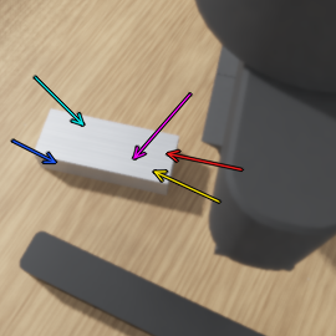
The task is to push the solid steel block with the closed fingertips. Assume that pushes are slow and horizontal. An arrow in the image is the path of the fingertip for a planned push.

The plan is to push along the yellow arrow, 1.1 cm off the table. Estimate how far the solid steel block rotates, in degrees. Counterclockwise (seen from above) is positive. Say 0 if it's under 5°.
0
